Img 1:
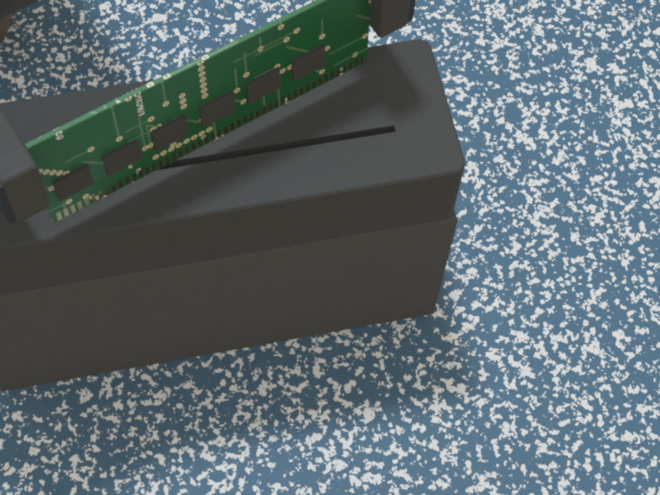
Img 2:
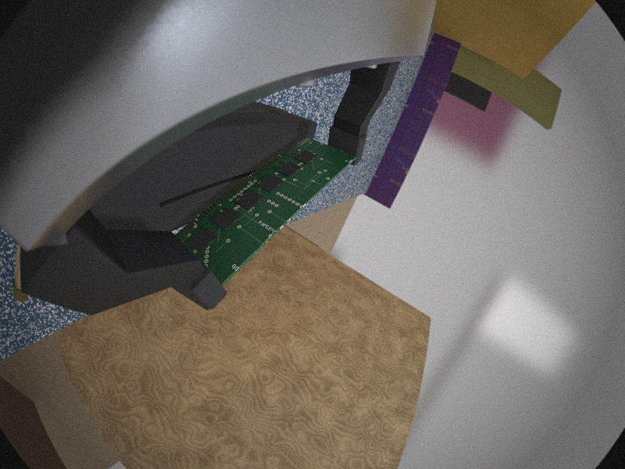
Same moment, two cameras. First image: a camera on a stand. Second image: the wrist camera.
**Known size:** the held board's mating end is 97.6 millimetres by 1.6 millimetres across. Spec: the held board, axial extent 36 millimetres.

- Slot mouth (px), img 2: (242, 175)
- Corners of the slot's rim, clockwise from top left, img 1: (47, 180), (387, 126), (389, 132), (48, 187)
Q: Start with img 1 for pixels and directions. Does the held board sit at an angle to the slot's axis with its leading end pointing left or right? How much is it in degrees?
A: Right, 1.4 degrees
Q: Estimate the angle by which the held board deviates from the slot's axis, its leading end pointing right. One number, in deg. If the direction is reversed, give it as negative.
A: +1.4
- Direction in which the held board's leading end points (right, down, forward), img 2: [-0.81, -0.48, 0.34]
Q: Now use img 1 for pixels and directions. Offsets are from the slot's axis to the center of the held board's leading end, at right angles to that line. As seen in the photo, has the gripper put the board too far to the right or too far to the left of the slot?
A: It has put it too far to the left.
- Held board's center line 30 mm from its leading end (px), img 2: (294, 200)
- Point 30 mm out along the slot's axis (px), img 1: (216, 95)
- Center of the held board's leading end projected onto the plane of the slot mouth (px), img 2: (241, 172)
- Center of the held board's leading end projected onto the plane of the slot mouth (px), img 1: (215, 149)
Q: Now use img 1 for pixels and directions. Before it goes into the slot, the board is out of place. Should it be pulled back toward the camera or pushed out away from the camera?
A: Pulled back
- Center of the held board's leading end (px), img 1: (214, 137)
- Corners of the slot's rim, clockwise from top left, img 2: (163, 201), (294, 159), (293, 162), (163, 205)
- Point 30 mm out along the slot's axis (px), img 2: (284, 199)
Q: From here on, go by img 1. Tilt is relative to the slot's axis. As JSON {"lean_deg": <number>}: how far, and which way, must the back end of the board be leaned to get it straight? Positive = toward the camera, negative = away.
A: {"lean_deg": 2.0}
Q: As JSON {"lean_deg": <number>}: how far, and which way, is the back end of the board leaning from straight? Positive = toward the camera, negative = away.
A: {"lean_deg": -2.0}
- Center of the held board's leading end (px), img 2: (249, 176)
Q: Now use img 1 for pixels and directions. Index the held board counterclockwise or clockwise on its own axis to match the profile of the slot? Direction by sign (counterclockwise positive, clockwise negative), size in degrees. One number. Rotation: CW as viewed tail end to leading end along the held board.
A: -20.7
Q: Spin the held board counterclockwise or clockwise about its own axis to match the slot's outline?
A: Clockwise
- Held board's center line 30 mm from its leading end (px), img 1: (206, 71)
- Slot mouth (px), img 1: (220, 156)
